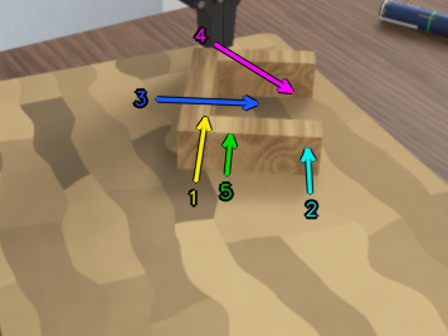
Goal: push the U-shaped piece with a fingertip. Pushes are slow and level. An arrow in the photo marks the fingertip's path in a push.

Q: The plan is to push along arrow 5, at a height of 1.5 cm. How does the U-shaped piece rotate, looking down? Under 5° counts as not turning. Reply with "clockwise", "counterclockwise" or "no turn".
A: no turn
